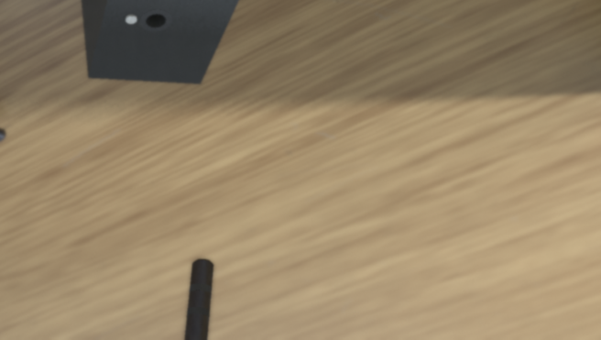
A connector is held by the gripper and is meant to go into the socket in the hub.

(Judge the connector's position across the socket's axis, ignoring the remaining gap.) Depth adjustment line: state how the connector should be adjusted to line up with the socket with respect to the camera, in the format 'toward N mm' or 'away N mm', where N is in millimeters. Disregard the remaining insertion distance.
toward 3 mm
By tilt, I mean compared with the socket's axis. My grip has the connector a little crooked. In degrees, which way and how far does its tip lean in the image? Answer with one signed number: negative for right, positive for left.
-14°
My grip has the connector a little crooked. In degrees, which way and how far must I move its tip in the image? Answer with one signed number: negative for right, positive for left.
14°
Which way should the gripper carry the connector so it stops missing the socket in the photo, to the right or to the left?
It should carry it to the left.
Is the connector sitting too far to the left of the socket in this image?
No
